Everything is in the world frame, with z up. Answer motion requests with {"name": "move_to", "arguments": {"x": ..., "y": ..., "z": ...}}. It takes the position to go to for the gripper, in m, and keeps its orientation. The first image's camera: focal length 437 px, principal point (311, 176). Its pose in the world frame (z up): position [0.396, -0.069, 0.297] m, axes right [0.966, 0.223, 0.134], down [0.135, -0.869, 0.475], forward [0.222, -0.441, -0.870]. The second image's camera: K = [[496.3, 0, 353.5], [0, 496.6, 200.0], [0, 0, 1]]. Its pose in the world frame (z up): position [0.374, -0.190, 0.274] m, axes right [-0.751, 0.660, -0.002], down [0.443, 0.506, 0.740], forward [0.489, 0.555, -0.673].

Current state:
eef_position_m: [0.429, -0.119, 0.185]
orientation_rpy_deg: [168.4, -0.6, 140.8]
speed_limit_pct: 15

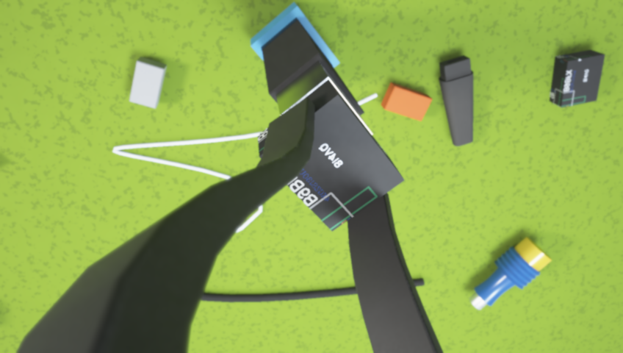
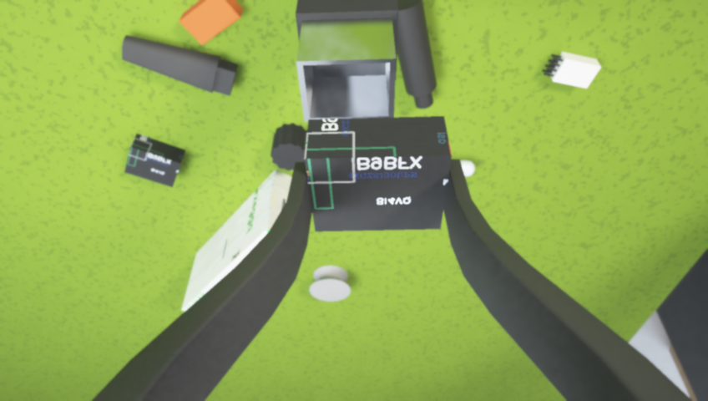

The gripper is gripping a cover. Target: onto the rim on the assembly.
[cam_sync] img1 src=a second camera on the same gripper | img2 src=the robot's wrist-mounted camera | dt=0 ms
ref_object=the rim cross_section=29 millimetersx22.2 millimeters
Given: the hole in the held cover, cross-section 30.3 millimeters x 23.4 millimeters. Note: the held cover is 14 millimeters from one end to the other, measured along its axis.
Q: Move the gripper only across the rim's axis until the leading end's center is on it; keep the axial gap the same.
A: {"name": "move_to", "arguments": {"x": 0.436, "y": -0.123, "z": 0.185}}
